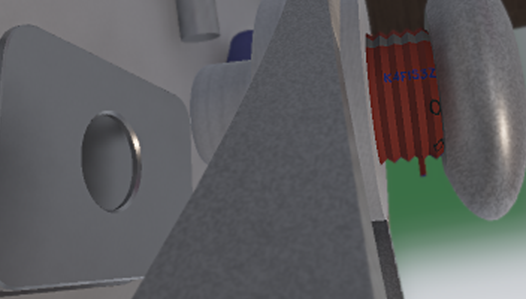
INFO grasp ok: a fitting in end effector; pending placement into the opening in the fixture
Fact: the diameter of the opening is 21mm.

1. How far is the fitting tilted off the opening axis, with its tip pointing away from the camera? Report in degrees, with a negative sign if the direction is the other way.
-4.3
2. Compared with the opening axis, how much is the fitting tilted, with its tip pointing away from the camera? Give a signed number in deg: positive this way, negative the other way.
-4.3
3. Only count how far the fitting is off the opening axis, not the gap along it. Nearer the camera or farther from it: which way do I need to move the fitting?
Farther from it.
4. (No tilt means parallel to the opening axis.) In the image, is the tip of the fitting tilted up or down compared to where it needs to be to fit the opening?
up
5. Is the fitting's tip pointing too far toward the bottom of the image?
No
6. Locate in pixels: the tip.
(208, 115)
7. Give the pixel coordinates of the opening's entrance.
(113, 160)
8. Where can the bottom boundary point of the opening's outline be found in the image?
(120, 208)
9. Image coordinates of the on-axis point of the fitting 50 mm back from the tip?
(455, 89)
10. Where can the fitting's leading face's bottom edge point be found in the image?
(211, 164)
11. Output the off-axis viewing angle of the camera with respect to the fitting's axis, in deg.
70.4 deg
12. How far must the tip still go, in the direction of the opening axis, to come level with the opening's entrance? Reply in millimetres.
27 mm
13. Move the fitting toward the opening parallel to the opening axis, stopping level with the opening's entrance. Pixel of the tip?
(91, 139)
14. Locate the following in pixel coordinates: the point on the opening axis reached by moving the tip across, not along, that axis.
(225, 138)
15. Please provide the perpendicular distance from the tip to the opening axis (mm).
9 mm
